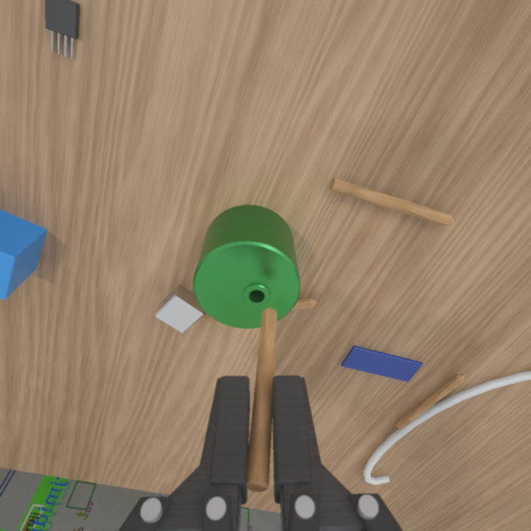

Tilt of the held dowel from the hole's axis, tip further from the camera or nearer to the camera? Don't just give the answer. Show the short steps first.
Tip at (270, 308)
50 mm back along its center line: (262, 414)
If it were straight, that would be at (273, 410)
The difference has a component of 3.8 px further from the camera
At about 1.98 px/mm, that's 3.8 / 1.98 = 1.9 mm
Its tail end leans asin(1.9 / 50) = 2° that way, so its tip points nearer to the camera
=> Nearer
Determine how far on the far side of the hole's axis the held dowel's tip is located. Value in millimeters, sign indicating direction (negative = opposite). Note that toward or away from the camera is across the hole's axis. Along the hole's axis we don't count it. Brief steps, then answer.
Tip at (270, 308), hole at (256, 296)
Gap along the axis ≈ 10.5 mm
Pushed straight in, it lands at (269, 293)
Its miss has a component of 2.6 px nearer to the camera
Scale that way ≈ 1.73 px/mm
Offset = 2.6 / 1.73 = 1.5 mm
=> -1.5
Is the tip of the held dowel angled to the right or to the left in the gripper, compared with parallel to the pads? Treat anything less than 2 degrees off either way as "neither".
Right
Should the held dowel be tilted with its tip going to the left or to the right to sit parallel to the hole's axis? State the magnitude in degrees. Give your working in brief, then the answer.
Tip at (270, 308)
50 mm back along its center line: (262, 414)
If it were straight, that would be at (273, 410)
The difference has a component of 11.3 px to the left
At about 3.19 px/mm, that's 11.3 / 3.19 = 3.5 mm
Its tail end leans asin(3.5 / 50) = 4° that way, so its tip points to the right
=> Left, 4 degrees
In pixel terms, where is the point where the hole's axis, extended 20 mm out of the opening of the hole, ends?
(256, 326)
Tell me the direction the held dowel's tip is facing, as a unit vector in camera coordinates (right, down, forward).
[0.05, -0.56, 0.83]
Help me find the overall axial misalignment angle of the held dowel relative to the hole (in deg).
5 degrees
